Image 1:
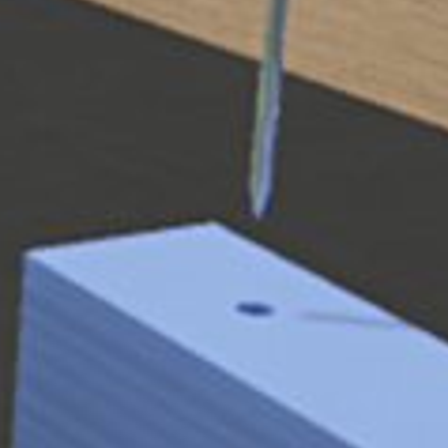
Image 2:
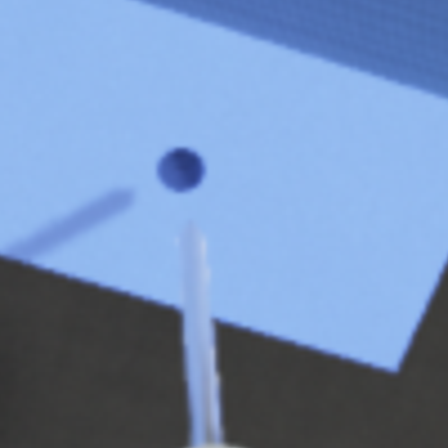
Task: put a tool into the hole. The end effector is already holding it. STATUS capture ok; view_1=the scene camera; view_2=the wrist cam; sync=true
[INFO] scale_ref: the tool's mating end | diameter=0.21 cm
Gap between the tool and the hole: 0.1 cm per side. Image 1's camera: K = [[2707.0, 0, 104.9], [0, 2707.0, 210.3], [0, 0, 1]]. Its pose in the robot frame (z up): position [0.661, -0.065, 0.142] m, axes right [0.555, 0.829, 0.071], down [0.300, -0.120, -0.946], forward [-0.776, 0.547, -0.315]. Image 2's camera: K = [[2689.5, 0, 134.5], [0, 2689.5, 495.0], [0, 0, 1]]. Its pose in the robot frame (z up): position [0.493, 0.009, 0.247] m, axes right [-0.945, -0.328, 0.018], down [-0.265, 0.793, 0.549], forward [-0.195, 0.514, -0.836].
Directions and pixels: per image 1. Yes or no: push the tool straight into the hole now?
Yes. It's lined up and straight, so guide it straight in.
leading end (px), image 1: [257, 216]
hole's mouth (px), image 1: [255, 309]
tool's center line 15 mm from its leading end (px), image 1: [270, 76]
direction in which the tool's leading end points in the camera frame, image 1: [-0.07, 0.95, 0.32]
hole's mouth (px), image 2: [181, 170]
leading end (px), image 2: [189, 221]
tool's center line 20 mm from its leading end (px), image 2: [199, 346]
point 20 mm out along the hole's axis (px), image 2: [189, 286]
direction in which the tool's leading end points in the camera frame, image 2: [-0.02, -0.55, 0.84]
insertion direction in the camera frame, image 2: [-0.02, -0.55, 0.84]
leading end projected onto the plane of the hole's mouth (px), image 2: [185, 163]
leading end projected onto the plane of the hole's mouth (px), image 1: [248, 309]
